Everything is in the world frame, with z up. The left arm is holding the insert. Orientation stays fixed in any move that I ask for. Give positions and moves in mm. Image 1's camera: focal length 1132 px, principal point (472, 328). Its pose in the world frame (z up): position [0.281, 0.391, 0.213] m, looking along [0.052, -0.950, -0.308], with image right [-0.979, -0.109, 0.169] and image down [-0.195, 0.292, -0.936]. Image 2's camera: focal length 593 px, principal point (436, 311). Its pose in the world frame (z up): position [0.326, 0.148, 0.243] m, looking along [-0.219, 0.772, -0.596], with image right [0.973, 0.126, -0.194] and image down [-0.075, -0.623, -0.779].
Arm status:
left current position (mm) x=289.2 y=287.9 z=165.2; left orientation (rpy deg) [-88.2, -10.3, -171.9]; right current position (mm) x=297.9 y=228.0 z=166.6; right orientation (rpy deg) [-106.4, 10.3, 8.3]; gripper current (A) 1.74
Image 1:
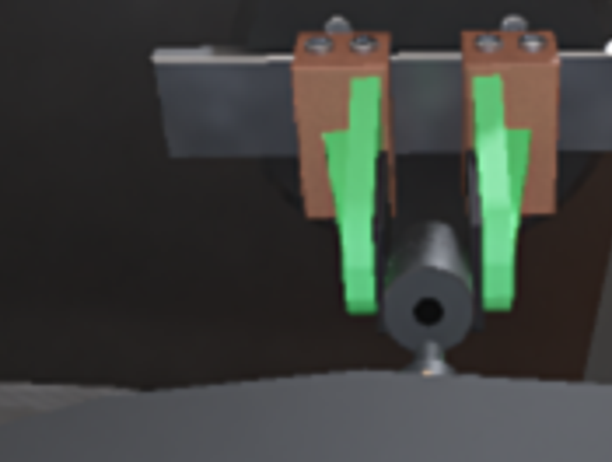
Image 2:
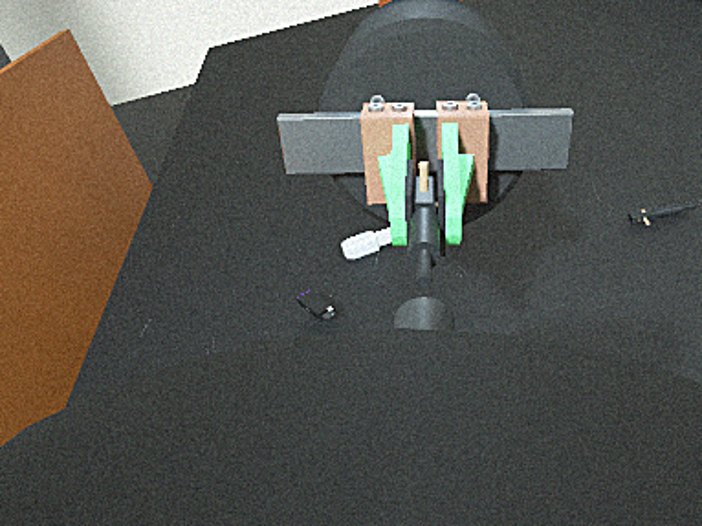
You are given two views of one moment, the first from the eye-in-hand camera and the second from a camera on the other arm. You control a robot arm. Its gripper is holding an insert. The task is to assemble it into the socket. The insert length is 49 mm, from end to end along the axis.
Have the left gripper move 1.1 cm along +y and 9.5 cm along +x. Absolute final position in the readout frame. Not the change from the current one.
x=384.2 y=298.9 z=165.2

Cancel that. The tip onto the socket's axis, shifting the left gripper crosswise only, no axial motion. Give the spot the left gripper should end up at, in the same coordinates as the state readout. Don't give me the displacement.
x=289.3 y=287.9 z=165.2

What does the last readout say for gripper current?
1.74 A
